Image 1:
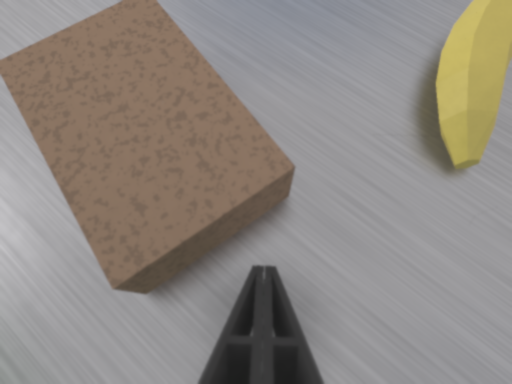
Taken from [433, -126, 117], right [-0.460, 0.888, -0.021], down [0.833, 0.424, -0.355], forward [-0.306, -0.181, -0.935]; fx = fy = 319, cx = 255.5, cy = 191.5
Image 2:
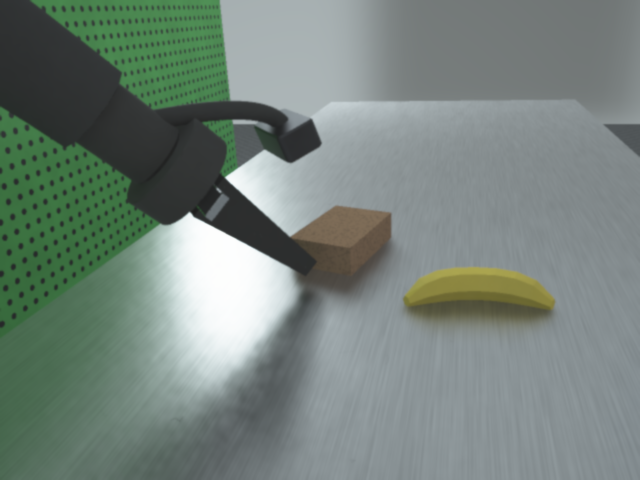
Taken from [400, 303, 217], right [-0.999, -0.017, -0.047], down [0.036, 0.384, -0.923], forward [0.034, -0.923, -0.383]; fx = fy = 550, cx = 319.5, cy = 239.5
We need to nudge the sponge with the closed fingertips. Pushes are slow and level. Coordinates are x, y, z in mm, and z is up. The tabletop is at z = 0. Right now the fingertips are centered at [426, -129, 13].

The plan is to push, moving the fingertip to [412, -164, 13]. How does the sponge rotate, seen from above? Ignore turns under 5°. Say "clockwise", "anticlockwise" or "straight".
straight
